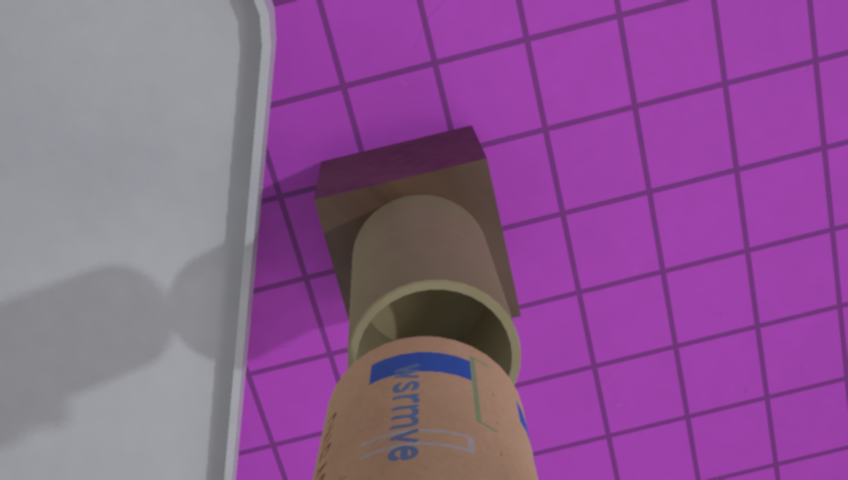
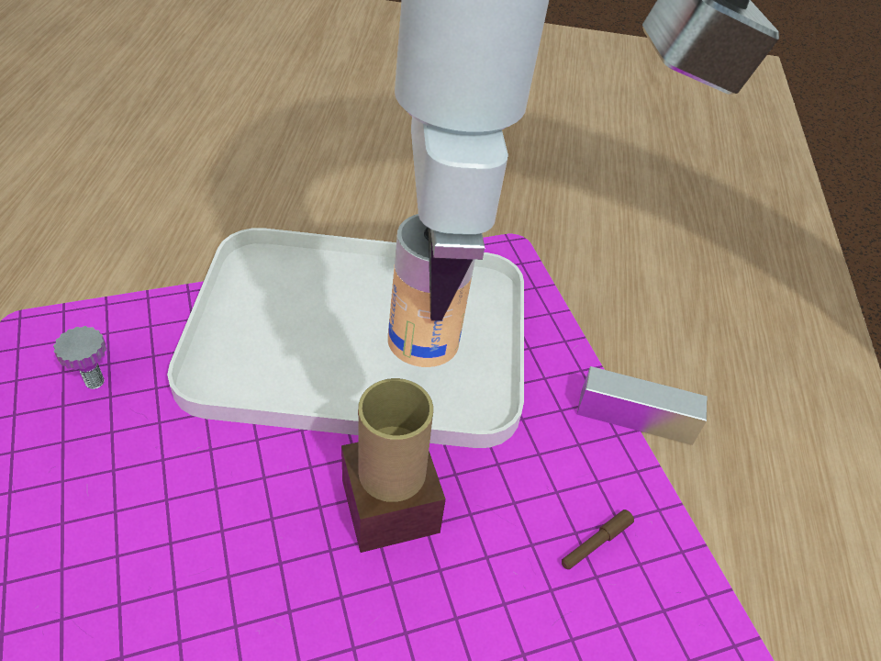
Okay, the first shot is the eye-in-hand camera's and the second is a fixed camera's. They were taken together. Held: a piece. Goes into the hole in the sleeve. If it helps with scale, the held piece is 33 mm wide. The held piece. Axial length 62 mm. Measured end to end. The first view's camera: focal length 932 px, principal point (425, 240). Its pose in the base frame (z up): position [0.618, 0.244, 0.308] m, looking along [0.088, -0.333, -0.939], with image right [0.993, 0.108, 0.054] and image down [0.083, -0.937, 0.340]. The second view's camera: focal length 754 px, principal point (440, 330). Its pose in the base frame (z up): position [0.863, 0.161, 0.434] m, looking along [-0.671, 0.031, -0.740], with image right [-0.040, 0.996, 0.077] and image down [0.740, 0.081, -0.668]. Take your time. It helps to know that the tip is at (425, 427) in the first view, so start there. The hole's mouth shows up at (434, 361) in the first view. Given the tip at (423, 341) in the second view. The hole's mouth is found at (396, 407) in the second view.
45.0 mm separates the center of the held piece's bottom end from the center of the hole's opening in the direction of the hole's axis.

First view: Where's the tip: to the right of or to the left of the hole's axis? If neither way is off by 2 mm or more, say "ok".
Left
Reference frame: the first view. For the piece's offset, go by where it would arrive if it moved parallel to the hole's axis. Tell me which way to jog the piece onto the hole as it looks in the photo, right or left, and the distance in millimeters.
Right, 3 millimeters
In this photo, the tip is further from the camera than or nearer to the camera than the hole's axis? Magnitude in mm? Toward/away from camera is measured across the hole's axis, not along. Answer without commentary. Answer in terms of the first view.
Nearer, 12 mm
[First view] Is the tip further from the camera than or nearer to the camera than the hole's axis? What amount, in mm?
Nearer, 12 mm
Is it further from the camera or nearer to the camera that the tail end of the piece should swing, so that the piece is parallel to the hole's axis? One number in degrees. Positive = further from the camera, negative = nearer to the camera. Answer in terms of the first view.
3
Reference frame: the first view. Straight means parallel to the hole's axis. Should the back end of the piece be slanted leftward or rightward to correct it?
It should be slanted rightward.
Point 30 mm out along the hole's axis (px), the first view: (445, 436)
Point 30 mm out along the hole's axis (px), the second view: (398, 369)
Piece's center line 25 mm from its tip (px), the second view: (428, 301)
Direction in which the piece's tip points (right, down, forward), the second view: [-0.11, 0.71, 0.70]
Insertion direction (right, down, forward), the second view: [-0.08, 0.67, 0.74]
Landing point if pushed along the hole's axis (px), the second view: (417, 399)
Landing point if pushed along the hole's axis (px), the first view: (413, 314)
